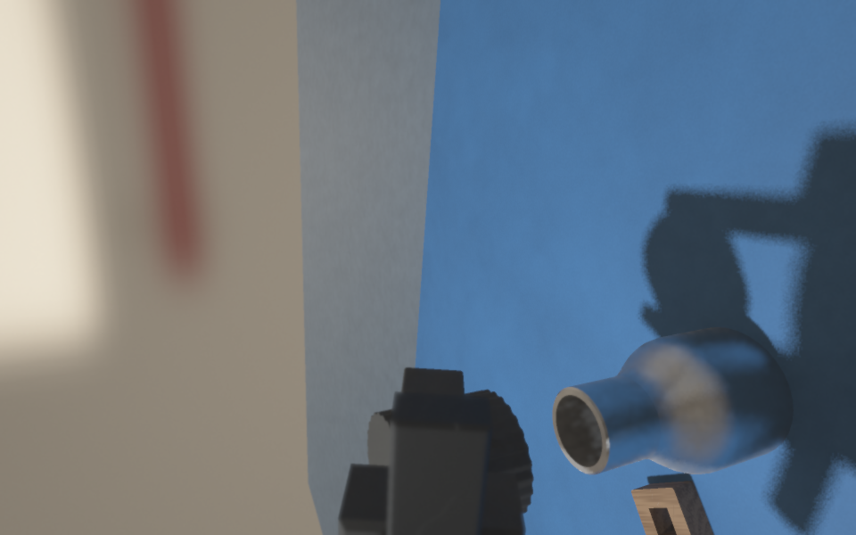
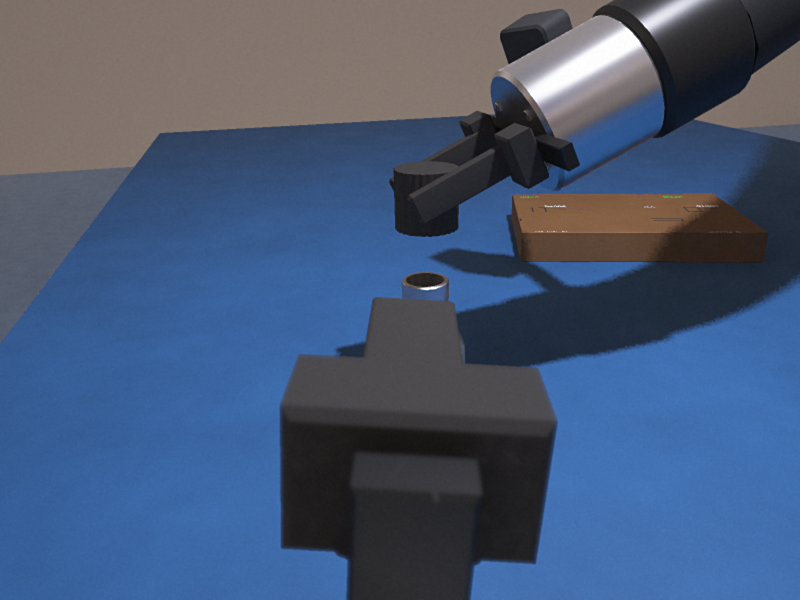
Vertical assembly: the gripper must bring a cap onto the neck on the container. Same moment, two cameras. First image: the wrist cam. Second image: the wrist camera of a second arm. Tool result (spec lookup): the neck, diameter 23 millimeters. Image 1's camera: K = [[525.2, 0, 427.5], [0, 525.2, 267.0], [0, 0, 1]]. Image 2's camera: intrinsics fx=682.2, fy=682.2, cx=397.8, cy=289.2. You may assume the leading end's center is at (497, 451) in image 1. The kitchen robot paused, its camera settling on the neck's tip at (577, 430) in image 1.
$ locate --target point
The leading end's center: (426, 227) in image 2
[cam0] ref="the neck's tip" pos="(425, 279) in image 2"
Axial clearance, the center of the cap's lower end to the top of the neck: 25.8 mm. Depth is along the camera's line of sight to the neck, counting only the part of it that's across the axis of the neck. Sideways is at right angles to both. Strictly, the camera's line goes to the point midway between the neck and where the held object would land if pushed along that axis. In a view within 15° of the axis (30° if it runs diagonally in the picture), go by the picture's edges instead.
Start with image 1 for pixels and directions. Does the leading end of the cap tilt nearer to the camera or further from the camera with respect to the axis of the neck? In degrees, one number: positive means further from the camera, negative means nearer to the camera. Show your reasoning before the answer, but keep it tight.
Leading end at (497, 451)
10 mm back along its center line: (461, 461)
If it were straight, that would be at (461, 461)
The difference has a component of 0.0 px further from the camera
At about 1.64 px/mm, that's 0.0 / 1.64 = 0.0 mm
Its tail end leans asin(0.0 / 10) = 0° that way
Final answer: 0

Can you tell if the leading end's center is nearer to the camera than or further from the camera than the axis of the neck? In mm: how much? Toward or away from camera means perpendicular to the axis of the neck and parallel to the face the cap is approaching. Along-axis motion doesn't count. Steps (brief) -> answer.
Image 1: leading end at (497, 451), neck at (577, 430)
Image 2: leading end at (426, 227), neck at (425, 279)
Let g be the gap along the axis, d the offset away from image 1's camera, and s the offset downward in image 1
s ≈ 0.0 mm
In image 1 it looks 19.8 mm out along the axis: 0.82 g + 0.57 d = 19.8
In image 2 it looks 24.8 mm out along the axis: 0.93 g - 0.31 d - 0.18 s = 24.8
Solving: g = 25.8 mm, d = -2.5 mm
Final answer: Nearer, 2.5 mm
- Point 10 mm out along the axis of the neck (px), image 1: (546, 438)
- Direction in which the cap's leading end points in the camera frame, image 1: [0.92, -0.09, 0.39]
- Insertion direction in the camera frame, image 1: [0.92, -0.09, 0.39]
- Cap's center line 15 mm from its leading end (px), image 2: (426, 196)
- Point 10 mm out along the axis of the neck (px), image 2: (424, 260)
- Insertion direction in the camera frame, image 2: [0.03, 0.93, 0.37]
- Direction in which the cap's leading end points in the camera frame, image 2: [0.03, 0.93, 0.37]
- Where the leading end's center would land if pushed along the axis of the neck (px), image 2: (427, 278)
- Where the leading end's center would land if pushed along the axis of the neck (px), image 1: (582, 429)

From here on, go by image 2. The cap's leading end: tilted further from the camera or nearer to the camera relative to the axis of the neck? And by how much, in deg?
0°
